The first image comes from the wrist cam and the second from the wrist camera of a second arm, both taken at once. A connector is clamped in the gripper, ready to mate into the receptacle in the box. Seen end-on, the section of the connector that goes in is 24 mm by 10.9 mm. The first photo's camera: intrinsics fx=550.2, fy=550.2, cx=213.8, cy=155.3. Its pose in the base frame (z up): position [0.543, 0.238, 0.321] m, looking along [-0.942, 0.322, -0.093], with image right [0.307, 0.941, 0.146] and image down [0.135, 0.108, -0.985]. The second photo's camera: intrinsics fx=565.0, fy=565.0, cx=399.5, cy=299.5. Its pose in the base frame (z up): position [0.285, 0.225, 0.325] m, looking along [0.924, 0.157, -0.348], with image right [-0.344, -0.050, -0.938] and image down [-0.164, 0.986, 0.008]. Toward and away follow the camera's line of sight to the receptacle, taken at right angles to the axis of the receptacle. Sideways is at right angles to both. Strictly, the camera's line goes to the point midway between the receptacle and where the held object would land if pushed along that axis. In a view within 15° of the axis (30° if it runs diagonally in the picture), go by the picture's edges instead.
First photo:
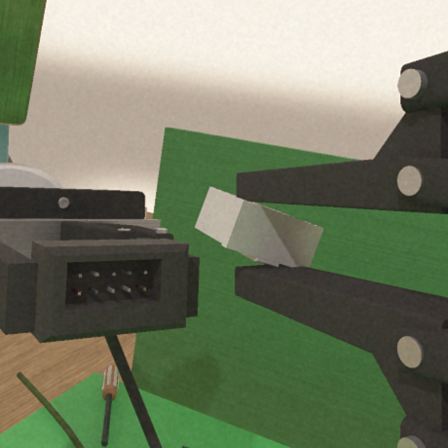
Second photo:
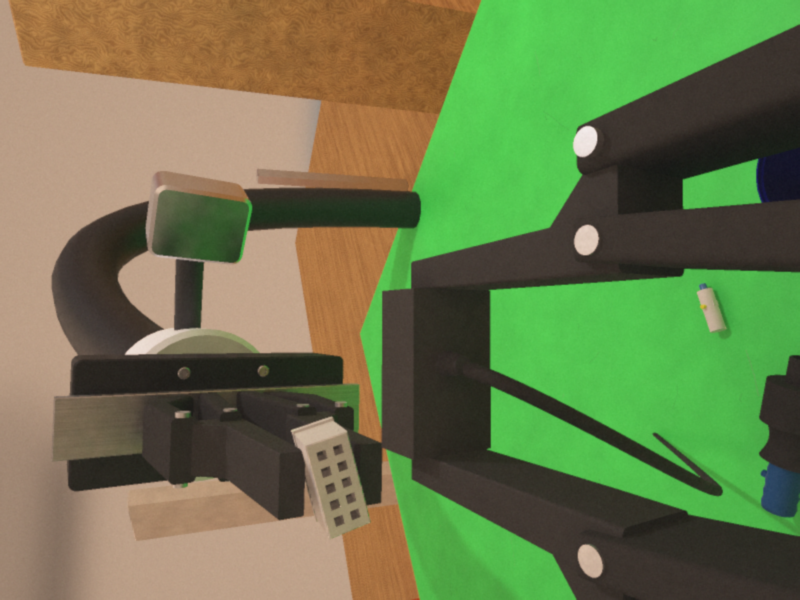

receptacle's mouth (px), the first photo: [115, 283]
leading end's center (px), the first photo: [239, 219]
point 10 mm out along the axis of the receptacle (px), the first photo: [130, 290]
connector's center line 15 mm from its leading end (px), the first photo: [271, 234]
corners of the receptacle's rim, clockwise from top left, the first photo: [67, 262], [162, 258], [160, 303], [64, 310]
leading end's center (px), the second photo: [338, 485]
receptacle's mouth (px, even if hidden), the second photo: [409, 359]
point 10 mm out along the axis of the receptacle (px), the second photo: [389, 357]
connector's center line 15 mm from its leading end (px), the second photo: [325, 469]
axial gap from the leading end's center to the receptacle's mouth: 6.9 mm
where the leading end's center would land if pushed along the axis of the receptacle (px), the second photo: [351, 492]
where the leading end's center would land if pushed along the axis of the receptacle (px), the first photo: [225, 217]
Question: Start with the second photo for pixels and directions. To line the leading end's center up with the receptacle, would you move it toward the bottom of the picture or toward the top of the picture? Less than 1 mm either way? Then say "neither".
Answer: up
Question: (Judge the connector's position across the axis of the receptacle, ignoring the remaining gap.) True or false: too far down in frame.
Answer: True
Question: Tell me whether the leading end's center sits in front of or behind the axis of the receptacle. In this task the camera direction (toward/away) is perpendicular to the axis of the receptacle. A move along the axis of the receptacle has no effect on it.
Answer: in front
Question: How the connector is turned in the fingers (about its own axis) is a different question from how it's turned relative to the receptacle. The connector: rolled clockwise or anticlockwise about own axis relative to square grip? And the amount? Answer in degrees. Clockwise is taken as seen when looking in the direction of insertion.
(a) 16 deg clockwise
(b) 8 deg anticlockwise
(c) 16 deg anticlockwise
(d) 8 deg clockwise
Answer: a
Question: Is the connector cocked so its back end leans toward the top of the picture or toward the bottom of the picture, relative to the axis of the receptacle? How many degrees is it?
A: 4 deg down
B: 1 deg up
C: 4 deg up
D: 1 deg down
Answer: C
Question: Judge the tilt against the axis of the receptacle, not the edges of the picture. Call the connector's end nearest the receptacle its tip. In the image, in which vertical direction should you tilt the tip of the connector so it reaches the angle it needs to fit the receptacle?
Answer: Up
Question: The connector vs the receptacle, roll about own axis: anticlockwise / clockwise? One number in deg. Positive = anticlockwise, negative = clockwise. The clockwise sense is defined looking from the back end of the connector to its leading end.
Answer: -15
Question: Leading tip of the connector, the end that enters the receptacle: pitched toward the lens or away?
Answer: Toward the lens
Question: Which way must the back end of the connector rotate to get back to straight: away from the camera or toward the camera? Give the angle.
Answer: Toward the camera, 10°
